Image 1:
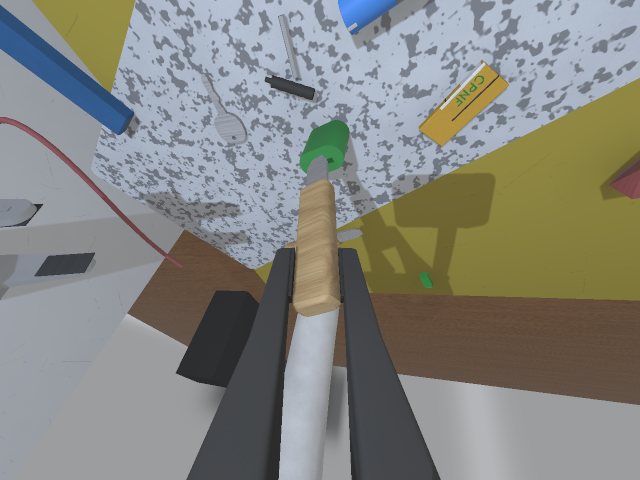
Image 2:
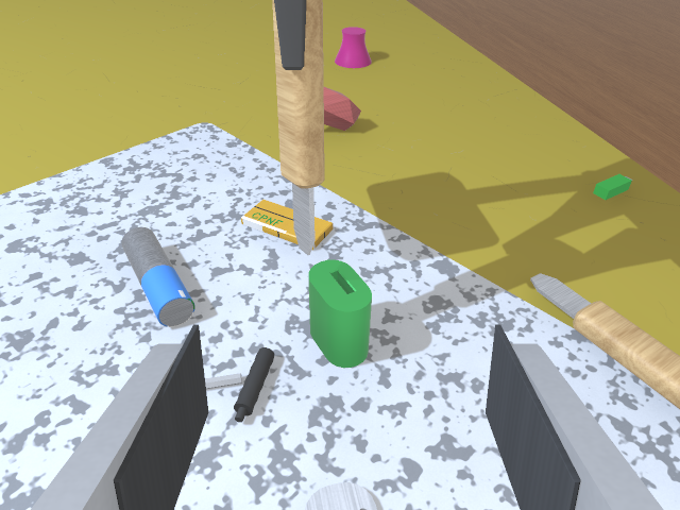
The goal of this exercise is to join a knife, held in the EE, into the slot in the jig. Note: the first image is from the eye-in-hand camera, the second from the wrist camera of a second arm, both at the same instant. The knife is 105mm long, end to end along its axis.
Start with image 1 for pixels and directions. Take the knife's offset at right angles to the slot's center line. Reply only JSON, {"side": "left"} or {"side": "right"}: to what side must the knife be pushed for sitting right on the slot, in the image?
{"side": "right"}
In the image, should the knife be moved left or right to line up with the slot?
Right
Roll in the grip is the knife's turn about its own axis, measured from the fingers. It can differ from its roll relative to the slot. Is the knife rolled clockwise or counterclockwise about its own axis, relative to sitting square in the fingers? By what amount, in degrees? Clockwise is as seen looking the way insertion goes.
Counterclockwise, 32 degrees
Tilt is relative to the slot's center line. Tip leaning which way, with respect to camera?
Away from the camera.
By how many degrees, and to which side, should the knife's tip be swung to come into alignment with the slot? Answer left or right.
10 degrees, right
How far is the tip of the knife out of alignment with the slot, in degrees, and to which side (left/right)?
10 degrees, left
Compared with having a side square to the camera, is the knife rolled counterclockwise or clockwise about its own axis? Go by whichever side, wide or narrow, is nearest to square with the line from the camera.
Counterclockwise
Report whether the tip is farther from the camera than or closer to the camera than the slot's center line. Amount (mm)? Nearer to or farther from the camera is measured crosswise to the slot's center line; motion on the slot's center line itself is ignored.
Closer, 15.3 mm
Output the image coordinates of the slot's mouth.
(323, 163)
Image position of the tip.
(317, 157)
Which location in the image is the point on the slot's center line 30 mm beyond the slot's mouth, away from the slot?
(315, 189)
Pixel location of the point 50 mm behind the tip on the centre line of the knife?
(317, 212)
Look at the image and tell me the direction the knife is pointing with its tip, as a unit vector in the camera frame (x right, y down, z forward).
[0.00, -0.77, 0.63]
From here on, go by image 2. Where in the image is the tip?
(304, 251)
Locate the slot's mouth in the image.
(342, 281)
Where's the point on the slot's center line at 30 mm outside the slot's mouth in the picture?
(343, 226)
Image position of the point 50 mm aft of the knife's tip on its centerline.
(301, 135)
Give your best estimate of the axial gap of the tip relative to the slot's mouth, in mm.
17.6 mm
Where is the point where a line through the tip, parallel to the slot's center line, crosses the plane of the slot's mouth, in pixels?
(305, 282)
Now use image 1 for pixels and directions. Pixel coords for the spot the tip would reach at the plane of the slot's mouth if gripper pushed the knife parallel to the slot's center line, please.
(322, 143)
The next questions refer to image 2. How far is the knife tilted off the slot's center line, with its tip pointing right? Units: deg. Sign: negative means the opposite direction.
0
